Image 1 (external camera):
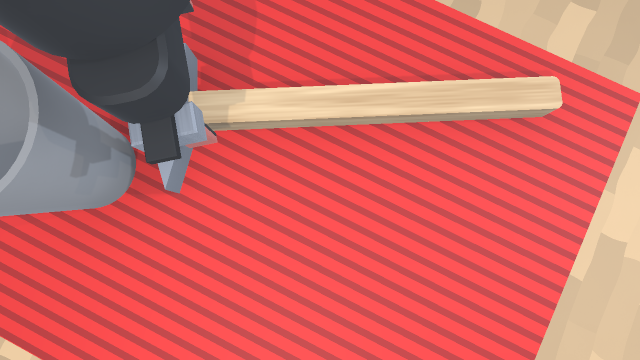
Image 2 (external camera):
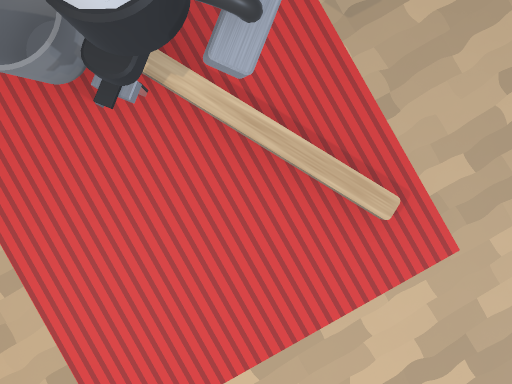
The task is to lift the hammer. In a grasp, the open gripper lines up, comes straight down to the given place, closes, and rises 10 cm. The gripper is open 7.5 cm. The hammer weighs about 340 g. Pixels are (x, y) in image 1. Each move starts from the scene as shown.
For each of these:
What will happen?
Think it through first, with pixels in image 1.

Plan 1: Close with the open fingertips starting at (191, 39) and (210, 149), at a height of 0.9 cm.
Way in: clear.
The fingers overlap it by 1.4 cm from their tips.
Width at the pads: 5.2 cm
Once gripped, the pads press on it about 10° from head-on.
Weight: about 340 g
Center of mass: (202, 106), 1.2 cm horizontally from the middle of where it's gripped
The pads can hold that.
Answer: It's held firmly, and lifts cleanly.

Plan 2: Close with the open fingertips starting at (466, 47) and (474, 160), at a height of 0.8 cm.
Way in: clear.
The fingers overlap it by 0.9 cm from their tips.
Width at the pads: 2.0 cm
Once gripped, the pads press on it head-on.
Weight: about 340 g
Center of mass: (202, 106), 17.1 cm horizontally from the middle of where it's gripped
That's more twist than the pads can resist.
Answer: It swings in the fingers, since they grip too far from its center of mass.
